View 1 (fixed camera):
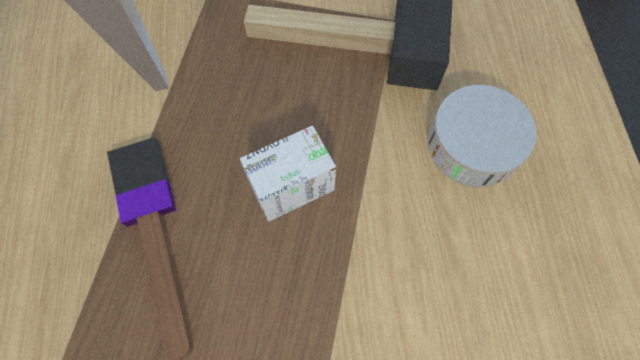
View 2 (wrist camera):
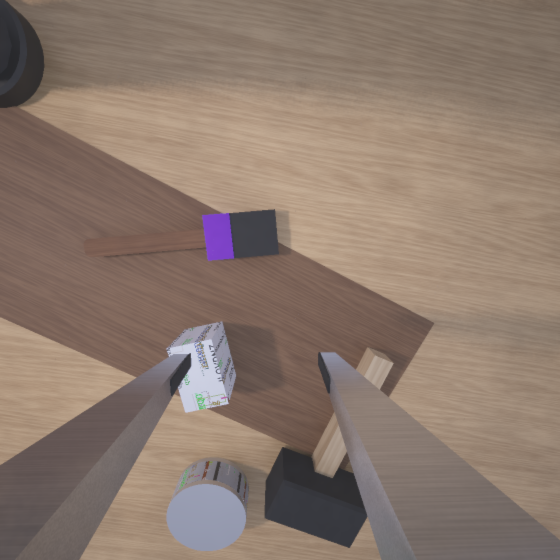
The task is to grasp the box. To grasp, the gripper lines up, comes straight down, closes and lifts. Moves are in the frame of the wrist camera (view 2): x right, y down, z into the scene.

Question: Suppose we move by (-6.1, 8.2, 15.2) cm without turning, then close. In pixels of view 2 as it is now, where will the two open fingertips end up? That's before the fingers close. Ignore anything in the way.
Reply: (180, 394) and (241, 393)

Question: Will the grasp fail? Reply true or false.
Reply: true

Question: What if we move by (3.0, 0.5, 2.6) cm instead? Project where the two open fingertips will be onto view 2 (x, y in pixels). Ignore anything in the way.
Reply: (253, 355) and (360, 354)

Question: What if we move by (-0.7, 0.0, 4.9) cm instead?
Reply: (204, 339) and (299, 338)
